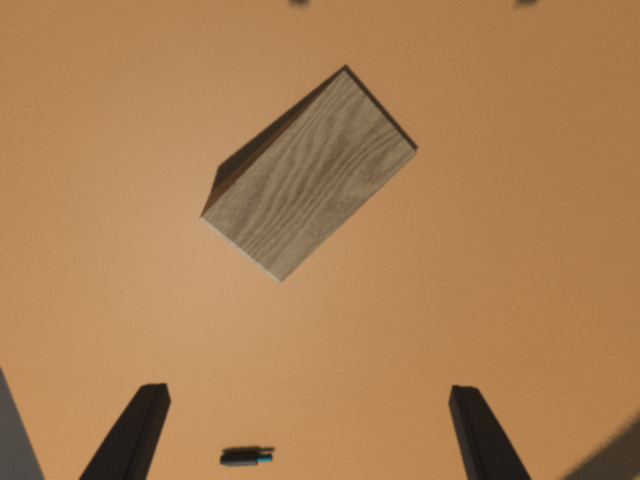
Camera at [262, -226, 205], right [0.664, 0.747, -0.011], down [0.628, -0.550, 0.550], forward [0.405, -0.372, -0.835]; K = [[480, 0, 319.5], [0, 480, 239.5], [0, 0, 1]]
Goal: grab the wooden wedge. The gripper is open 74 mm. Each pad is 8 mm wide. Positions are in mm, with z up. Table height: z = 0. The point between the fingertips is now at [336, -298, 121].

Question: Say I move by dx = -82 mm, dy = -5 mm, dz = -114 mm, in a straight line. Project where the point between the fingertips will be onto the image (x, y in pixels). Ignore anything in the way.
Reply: [170, 61]

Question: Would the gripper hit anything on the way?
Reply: No

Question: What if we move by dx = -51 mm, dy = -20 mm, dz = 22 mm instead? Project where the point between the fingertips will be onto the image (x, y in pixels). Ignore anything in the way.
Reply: [57, 397]

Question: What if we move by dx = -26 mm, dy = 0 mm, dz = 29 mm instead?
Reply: [212, 444]
